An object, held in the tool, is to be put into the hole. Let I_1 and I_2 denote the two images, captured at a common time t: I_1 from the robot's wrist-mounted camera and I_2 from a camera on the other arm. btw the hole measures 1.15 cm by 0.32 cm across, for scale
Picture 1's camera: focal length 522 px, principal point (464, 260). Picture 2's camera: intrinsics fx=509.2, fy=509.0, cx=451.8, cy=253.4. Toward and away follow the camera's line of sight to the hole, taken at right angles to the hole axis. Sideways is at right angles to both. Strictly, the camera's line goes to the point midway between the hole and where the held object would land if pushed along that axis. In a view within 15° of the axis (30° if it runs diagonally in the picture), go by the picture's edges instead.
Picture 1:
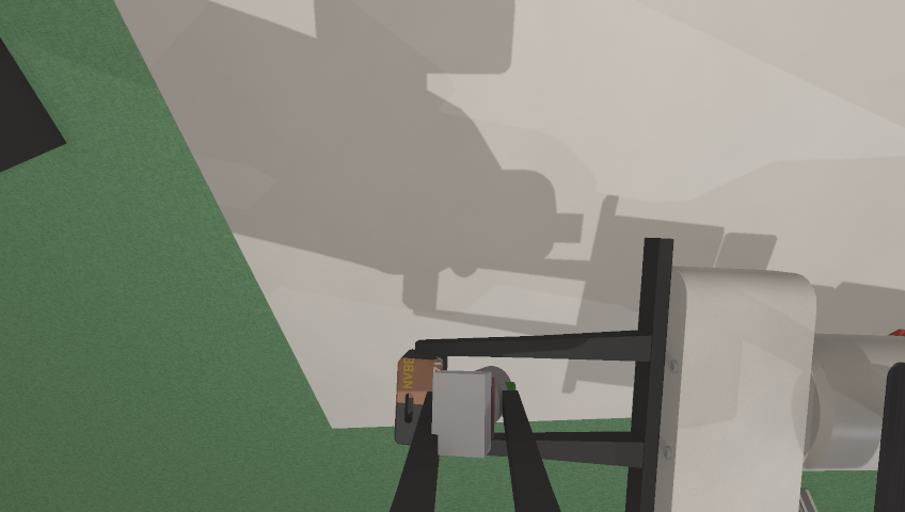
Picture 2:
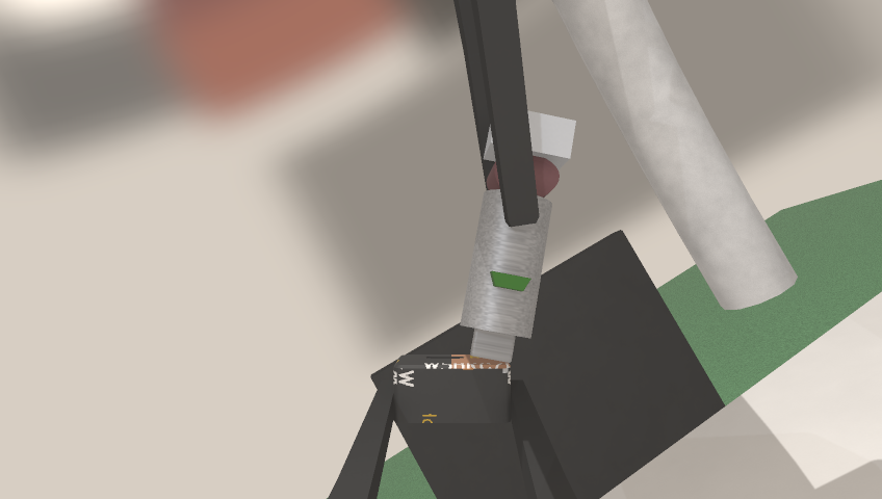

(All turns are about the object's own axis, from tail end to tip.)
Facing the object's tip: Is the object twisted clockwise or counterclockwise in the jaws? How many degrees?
Counterclockwise, 2 degrees
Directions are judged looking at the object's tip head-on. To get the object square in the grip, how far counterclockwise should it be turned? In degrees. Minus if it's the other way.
-2
